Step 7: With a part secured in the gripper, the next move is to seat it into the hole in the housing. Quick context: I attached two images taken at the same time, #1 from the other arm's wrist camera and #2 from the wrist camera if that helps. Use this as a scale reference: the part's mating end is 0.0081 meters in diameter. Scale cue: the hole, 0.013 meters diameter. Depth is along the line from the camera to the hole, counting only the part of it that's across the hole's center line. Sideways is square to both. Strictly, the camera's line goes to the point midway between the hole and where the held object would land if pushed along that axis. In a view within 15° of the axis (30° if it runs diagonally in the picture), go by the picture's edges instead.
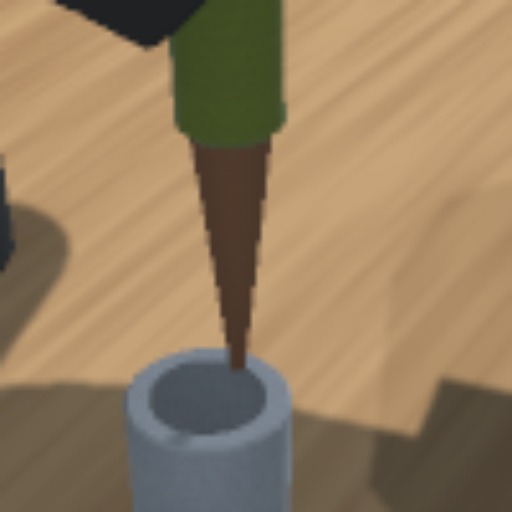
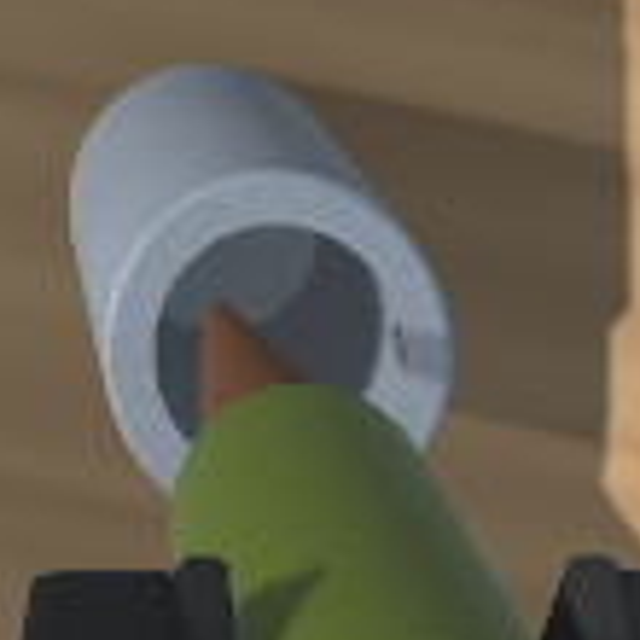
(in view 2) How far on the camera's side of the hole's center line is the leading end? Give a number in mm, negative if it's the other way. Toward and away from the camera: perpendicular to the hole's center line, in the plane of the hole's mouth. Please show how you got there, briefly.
View 2: leading end at (218, 318), hole at (278, 353)
View 1: leading end at (237, 367), hole at (207, 395)
Let g be the gap along the axis, d the offset away from view 2's camera, and s the offset to the right in view 2
s ≈ -2.1 mm
In view 2 it looks -2.8 mm out along the axis: 0.29 g + 0.96 d + 0.02 s = -2.8
In view 1 it looks 3.0 mm out along the axis: 0.78 g - 0.02 d - 0.63 s = 3.0
Solving: g = 2.1 mm, d = -3.5 mm
So: 3.5

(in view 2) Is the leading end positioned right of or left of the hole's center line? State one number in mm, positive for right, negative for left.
-2.1

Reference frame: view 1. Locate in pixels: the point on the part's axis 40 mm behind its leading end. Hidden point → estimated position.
(226, 23)

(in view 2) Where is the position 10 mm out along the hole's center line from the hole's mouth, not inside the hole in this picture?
(307, 412)

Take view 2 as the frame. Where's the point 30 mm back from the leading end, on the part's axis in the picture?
(304, 523)

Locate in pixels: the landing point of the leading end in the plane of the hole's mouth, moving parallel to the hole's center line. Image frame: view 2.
(214, 307)

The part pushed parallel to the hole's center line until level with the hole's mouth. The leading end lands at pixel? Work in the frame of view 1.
(238, 382)

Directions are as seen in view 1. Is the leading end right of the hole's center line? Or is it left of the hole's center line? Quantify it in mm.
right, 3.4 mm

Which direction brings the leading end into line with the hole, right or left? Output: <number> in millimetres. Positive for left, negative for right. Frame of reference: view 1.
3.4
